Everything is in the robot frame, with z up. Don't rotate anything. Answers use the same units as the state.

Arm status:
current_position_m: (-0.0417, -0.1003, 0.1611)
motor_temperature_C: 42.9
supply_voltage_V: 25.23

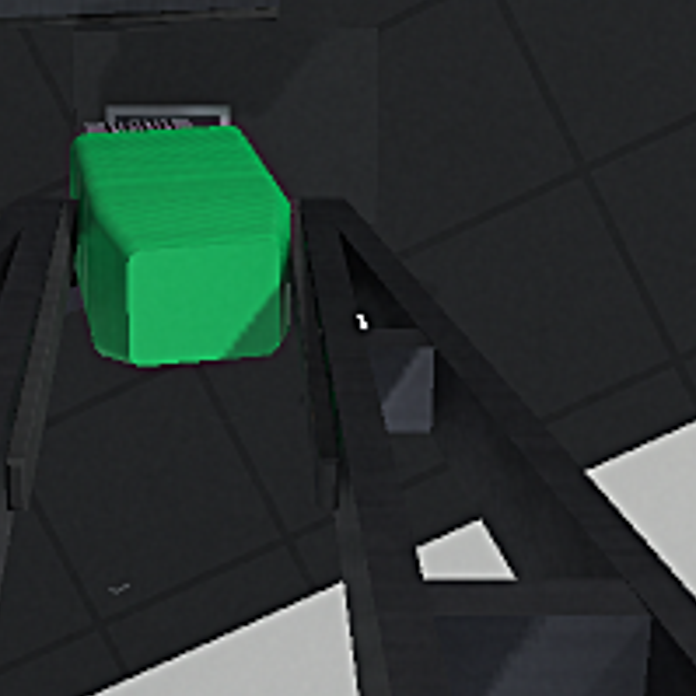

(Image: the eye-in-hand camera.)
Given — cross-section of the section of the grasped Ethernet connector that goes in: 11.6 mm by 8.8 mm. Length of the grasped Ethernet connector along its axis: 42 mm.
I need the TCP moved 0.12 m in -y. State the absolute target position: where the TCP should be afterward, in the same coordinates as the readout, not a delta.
(-0.0417, -0.2203, 0.1611)
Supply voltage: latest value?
25.23 V
